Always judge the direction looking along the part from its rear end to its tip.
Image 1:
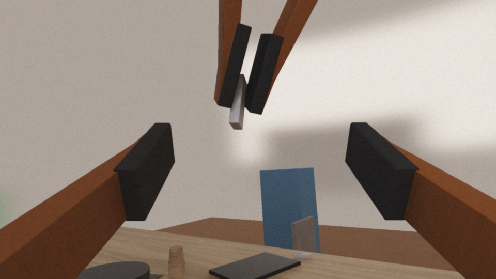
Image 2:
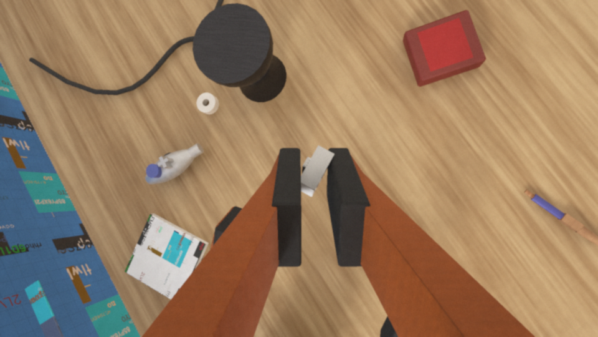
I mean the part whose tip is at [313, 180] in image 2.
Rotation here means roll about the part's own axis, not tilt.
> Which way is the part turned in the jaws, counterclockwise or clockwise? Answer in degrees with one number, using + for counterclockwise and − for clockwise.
-29
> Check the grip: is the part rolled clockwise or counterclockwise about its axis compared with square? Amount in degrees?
29 deg clockwise
